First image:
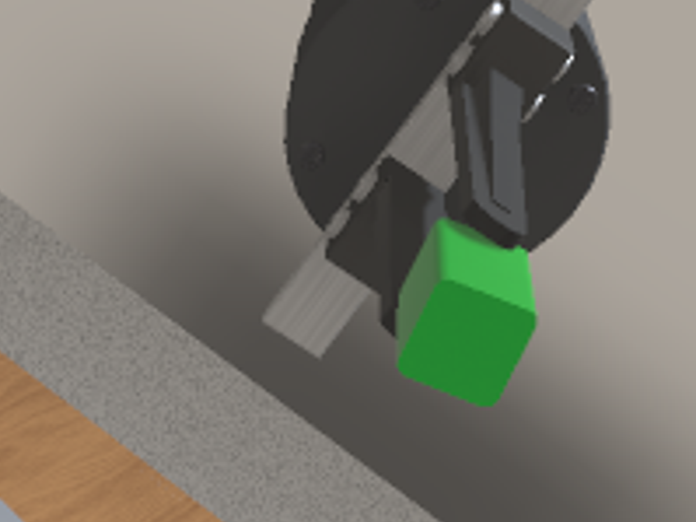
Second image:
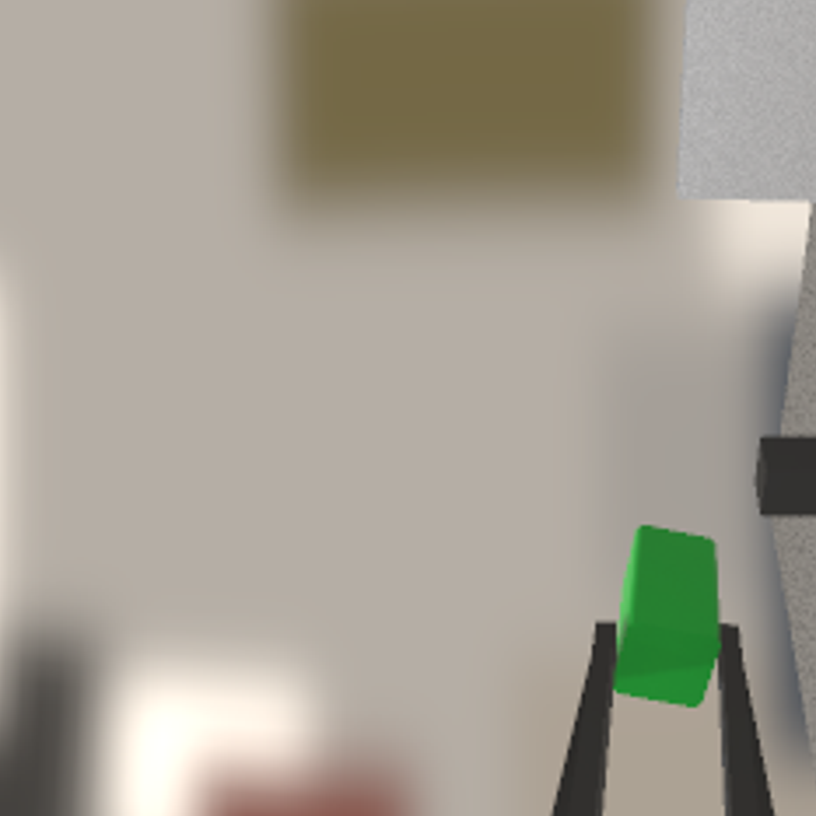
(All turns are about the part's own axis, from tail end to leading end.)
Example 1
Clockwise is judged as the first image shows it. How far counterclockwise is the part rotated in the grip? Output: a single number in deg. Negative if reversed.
12
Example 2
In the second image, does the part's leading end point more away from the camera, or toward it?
away
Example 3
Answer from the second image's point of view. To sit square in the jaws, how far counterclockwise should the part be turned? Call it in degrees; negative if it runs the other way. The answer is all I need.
12
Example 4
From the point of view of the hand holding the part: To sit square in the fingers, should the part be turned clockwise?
no
